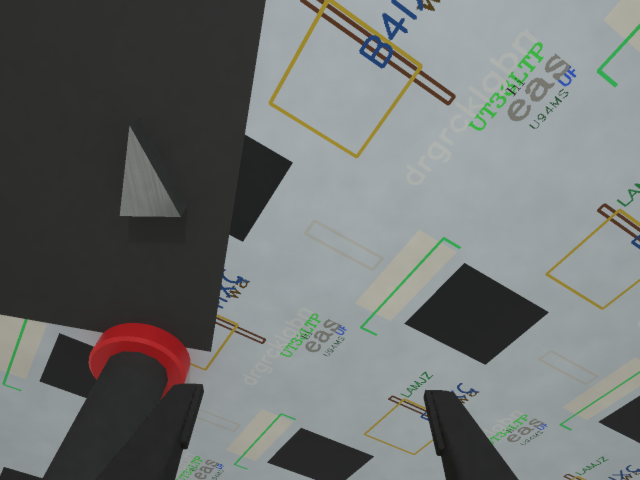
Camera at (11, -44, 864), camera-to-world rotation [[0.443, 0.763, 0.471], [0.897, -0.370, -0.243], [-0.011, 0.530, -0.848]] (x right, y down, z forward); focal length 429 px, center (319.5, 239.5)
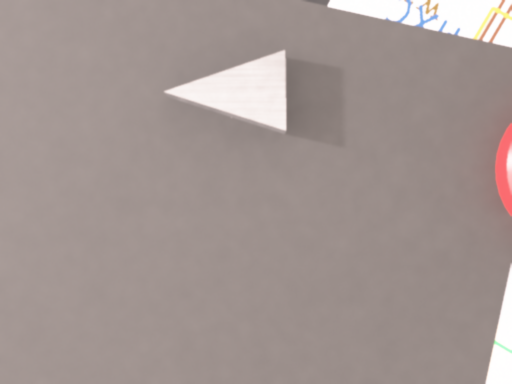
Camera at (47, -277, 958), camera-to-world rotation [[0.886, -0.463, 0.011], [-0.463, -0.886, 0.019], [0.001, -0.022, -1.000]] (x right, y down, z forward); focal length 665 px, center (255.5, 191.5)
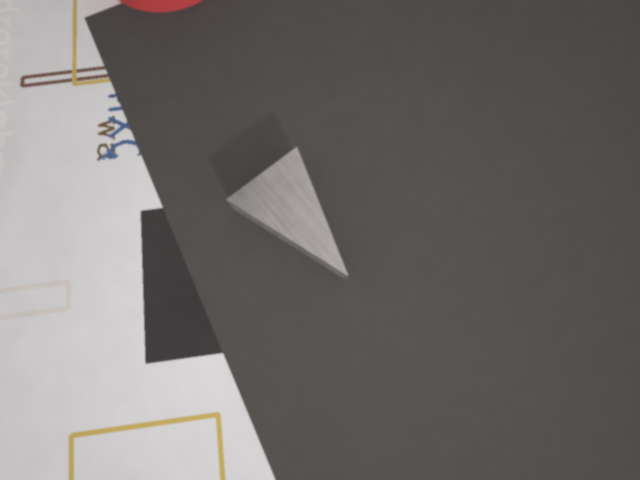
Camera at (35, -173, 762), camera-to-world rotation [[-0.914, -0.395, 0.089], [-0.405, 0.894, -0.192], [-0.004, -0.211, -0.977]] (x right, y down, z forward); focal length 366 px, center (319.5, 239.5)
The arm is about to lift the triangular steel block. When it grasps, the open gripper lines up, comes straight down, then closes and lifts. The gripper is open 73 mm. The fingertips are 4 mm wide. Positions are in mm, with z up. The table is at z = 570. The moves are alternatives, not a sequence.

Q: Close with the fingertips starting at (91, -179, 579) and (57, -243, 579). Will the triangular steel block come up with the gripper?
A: Yes

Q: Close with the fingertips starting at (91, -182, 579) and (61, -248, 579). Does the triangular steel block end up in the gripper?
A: Yes.

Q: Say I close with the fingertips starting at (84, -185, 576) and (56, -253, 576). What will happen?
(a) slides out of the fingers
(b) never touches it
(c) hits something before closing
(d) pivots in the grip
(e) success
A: e

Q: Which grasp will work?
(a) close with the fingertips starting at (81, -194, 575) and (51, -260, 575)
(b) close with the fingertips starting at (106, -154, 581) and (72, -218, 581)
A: (a)

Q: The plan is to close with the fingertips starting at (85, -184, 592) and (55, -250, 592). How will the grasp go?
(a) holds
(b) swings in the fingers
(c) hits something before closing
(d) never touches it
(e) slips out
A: d

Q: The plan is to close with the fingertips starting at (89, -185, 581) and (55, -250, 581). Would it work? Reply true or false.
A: true

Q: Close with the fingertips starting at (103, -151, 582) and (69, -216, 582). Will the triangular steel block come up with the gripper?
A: No

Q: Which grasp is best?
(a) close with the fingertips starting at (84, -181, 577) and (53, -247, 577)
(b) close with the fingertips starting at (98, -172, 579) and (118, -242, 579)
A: (a)
